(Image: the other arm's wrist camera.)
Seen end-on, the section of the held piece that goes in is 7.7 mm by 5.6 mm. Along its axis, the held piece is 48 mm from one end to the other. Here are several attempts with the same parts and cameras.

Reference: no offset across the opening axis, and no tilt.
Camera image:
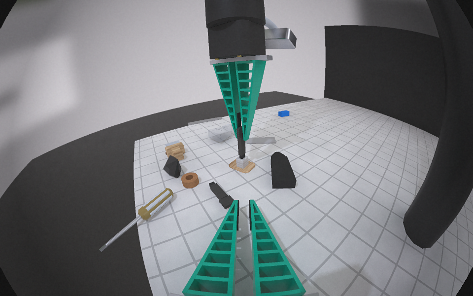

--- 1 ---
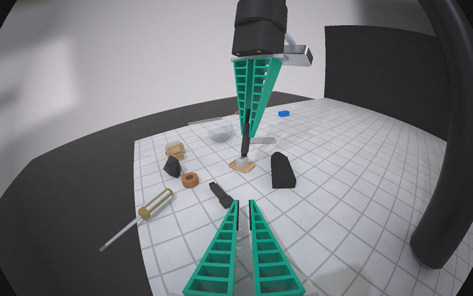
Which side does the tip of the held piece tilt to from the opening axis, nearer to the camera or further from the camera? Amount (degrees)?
nearer, 11.2°

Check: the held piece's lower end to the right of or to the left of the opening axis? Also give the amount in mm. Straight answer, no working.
right, 3 mm
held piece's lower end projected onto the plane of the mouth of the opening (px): [244, 160]
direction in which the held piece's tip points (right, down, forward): [-0.11, 0.95, 0.28]
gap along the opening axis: 7 mm

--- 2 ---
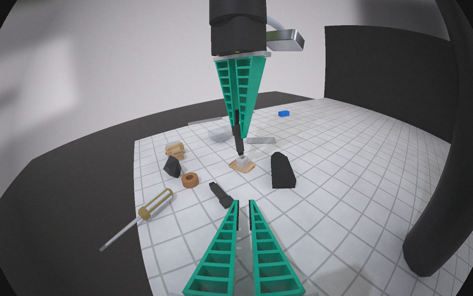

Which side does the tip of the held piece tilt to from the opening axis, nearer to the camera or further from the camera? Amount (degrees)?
further, 5.4°

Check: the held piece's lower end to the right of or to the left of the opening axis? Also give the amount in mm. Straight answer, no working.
left, 2 mm
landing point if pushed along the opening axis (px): [241, 156]
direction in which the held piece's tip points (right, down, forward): [0.13, 0.83, 0.54]
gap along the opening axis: 4 mm

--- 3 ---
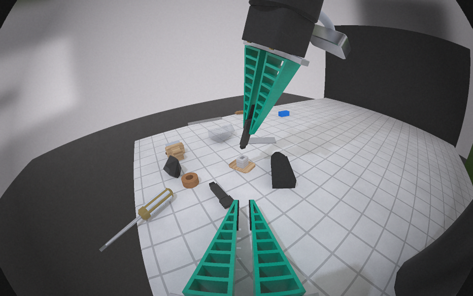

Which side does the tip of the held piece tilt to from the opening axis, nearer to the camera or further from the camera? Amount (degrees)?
further, 12.7°

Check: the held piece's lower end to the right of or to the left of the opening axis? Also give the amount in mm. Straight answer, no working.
right, 1 mm
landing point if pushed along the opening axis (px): [242, 157]
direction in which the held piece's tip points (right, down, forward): [-0.20, 0.75, 0.63]
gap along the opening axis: 17 mm

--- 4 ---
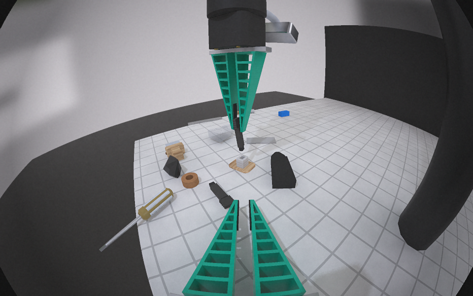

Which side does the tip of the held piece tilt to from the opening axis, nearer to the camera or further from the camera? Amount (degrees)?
nearer, 5.7°

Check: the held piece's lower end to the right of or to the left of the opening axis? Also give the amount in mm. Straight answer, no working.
0 mm
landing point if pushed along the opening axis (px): [242, 157]
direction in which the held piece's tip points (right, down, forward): [0.18, 0.91, 0.36]
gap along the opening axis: 12 mm

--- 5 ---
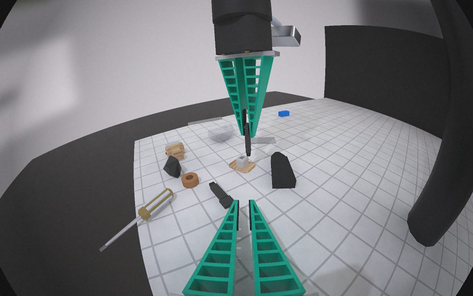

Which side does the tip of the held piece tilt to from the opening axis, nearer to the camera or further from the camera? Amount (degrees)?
nearer, 0.9°

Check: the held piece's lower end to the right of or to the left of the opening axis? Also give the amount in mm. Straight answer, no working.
right, 10 mm
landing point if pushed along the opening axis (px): [248, 157]
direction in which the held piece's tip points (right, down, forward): [0.08, 0.89, 0.44]
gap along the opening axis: 5 mm

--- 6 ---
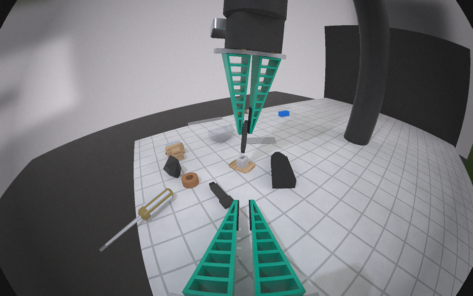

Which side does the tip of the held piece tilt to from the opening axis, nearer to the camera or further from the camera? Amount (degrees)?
further, 5.2°

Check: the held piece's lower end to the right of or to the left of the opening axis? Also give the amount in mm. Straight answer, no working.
right, 1 mm
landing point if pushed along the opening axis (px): [243, 156]
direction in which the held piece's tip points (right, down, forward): [-0.06, 0.84, 0.54]
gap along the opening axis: 9 mm
